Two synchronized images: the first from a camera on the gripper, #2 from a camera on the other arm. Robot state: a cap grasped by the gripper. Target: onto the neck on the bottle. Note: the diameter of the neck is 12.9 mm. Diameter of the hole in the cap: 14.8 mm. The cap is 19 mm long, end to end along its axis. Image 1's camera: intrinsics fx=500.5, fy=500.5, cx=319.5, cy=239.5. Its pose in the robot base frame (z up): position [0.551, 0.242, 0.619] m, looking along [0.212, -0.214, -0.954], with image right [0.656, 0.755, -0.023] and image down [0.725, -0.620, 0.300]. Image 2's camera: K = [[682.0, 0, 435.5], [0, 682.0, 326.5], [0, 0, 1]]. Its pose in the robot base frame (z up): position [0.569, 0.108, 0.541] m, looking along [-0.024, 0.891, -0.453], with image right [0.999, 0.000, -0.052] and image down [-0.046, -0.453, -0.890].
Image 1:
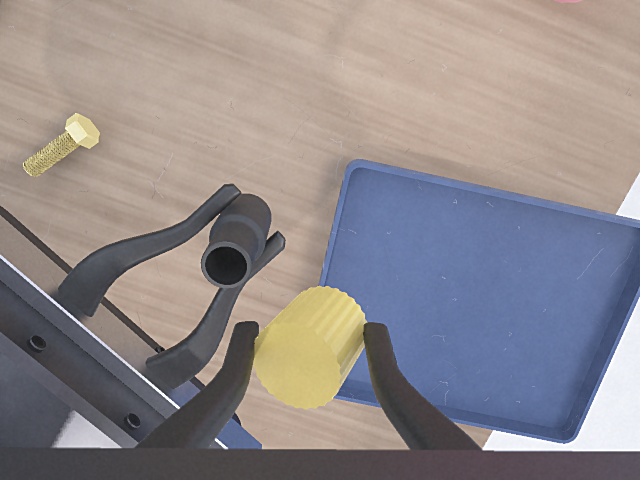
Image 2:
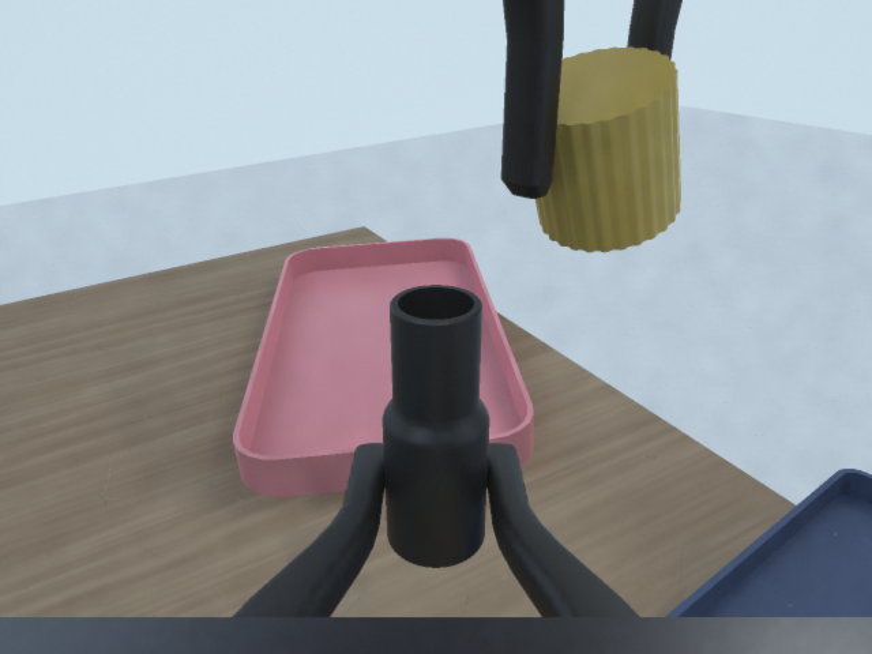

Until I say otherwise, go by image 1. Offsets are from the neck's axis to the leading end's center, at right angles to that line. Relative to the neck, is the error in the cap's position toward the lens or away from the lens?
Away from the lens
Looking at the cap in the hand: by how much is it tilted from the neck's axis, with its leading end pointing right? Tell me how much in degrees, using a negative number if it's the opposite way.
22
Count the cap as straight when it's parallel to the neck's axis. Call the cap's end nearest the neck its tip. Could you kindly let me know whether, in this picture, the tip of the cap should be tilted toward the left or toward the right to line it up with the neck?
The tip should be tilted toward the left.
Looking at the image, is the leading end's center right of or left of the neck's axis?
right
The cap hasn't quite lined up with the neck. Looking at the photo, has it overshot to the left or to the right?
It has overshot to the right.
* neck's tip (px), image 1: (226,265)
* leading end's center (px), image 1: (328,324)
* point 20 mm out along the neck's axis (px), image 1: (210,302)
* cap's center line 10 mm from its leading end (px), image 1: (312,344)
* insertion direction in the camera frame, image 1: [-0.01, -0.34, 0.94]
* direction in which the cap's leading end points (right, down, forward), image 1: [0.36, -0.29, 0.88]
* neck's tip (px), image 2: (435,302)
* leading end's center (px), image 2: (608,208)
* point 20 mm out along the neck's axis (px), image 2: (435,156)
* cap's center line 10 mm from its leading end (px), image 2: (601,148)
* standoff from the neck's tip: 9.7 mm
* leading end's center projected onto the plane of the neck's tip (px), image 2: (600,270)
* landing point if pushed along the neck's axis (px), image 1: (327,306)
